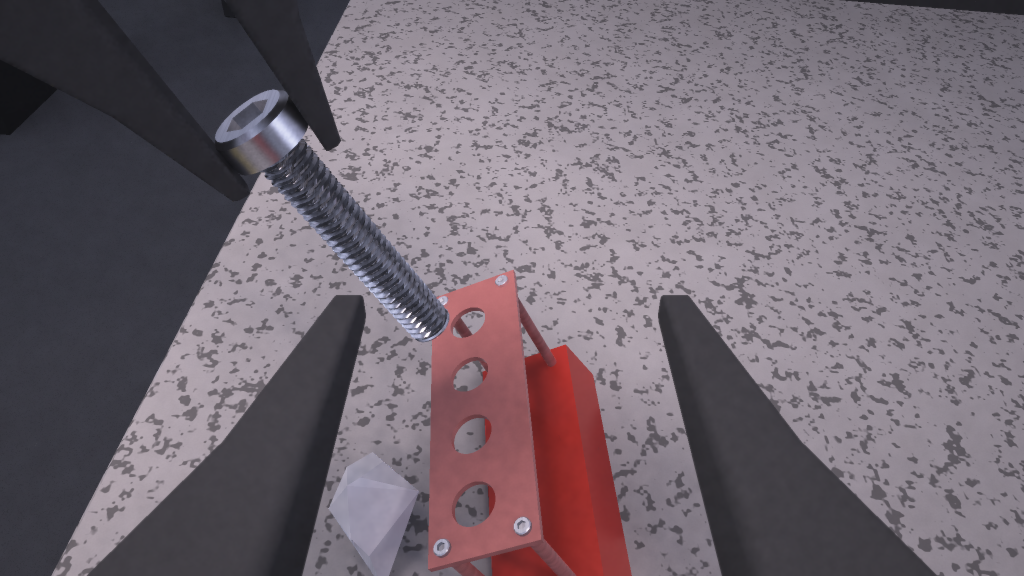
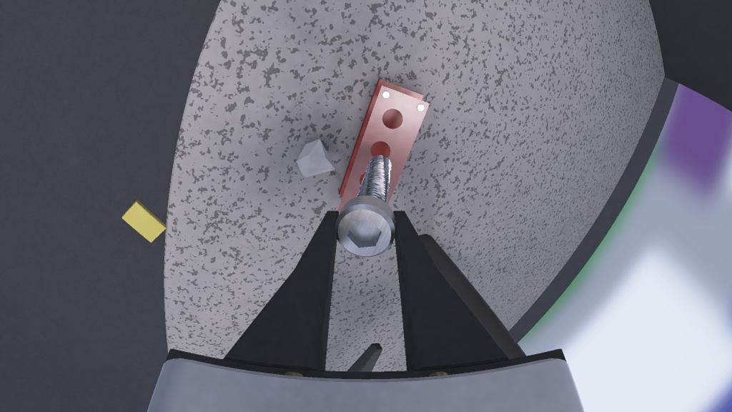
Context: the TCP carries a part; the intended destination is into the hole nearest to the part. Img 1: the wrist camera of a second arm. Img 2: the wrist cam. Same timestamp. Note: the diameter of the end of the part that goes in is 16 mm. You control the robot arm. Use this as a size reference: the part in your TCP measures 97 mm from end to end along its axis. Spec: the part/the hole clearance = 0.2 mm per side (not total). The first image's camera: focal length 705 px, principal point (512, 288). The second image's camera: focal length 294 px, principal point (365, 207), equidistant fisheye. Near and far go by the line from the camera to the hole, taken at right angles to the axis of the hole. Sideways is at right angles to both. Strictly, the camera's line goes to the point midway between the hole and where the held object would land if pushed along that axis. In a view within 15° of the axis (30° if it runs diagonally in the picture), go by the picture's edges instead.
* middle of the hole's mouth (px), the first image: (469, 374)
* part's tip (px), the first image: (431, 325)
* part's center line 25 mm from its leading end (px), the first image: (393, 282)
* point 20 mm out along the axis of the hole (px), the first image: (446, 344)
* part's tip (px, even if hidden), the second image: (380, 165)
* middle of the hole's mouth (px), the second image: (380, 150)
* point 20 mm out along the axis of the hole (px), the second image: (380, 157)
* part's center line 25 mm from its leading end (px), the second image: (377, 176)
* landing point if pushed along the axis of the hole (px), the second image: (380, 152)
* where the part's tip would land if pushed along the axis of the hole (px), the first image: (470, 376)
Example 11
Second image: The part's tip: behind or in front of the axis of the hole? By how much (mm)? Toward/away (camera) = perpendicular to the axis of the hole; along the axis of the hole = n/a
2 mm behind
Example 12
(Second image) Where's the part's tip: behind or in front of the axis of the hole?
behind
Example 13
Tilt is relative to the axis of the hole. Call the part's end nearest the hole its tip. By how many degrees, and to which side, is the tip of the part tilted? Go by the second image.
3° to the right
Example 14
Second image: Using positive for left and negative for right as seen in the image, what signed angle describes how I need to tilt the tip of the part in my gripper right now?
3°
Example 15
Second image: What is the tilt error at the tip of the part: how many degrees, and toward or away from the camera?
2° away from the camera
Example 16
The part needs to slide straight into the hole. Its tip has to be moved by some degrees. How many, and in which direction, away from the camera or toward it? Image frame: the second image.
2 degrees, toward the camera.
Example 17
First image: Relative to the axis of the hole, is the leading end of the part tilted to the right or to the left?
right
